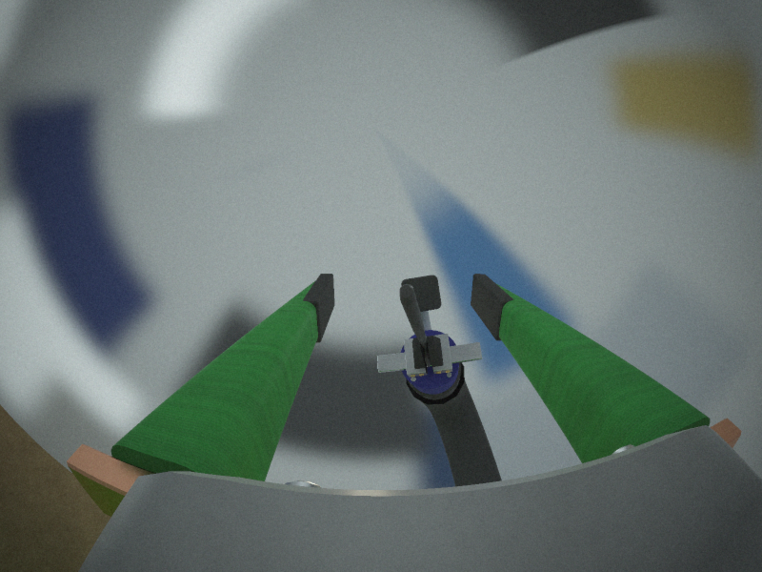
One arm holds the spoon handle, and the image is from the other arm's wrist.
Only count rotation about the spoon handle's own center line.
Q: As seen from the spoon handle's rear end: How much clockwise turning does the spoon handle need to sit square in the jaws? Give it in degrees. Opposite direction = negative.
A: 0
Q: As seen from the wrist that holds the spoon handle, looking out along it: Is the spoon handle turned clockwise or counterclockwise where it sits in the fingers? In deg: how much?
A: 0 deg
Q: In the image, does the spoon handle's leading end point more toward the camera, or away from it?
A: toward
